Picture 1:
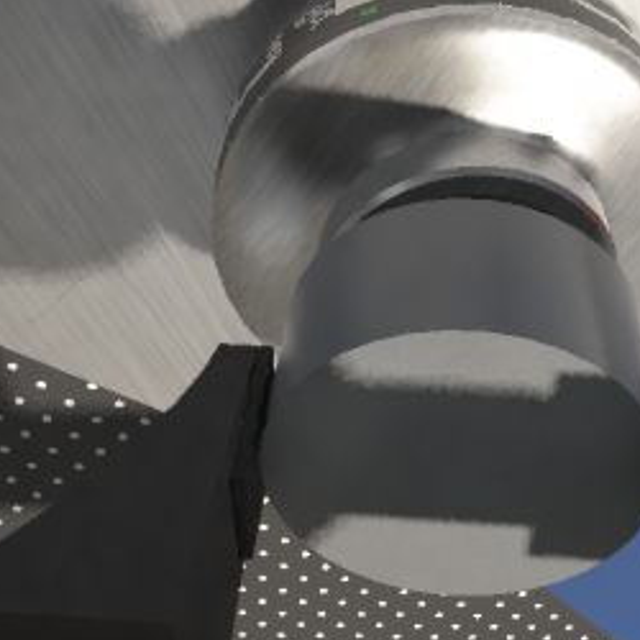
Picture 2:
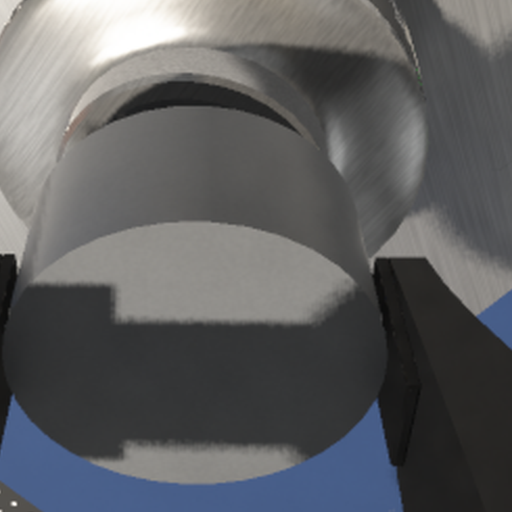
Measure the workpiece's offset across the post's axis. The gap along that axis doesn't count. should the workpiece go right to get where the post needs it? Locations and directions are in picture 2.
no
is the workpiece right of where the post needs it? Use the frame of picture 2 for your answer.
yes
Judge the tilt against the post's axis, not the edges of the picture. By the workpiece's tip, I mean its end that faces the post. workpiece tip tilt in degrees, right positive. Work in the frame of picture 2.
-6
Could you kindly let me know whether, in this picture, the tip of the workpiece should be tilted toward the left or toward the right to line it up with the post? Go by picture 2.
The tip should be tilted toward the right.
